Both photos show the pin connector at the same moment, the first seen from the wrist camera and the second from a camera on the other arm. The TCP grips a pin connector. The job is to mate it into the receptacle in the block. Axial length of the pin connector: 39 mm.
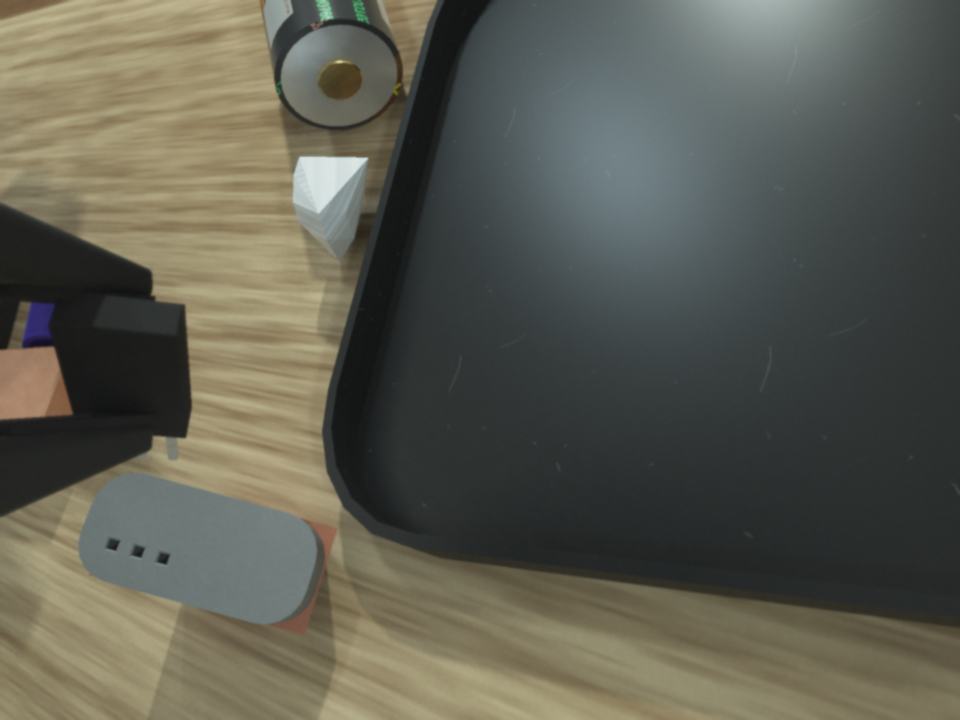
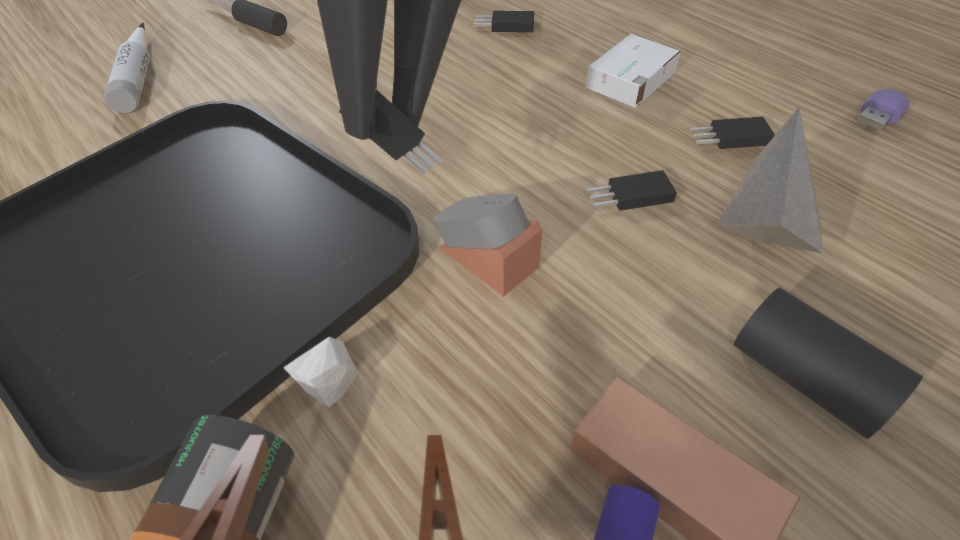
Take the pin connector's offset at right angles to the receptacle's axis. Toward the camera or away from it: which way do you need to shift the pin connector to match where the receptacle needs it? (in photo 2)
Away
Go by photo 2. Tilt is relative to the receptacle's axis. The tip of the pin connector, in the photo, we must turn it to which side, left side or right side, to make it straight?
left
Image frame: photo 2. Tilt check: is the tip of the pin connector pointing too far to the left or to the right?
right
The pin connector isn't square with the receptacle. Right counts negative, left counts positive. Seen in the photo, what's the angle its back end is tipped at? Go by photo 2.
21°
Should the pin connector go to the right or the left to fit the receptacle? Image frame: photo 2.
It should go to the right.
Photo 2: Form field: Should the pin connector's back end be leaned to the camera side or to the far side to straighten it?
The back end should be leaned 7° to the far side.
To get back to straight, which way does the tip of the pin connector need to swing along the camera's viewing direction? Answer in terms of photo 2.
Toward the camera
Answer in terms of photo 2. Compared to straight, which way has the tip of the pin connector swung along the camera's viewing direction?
Away from the camera
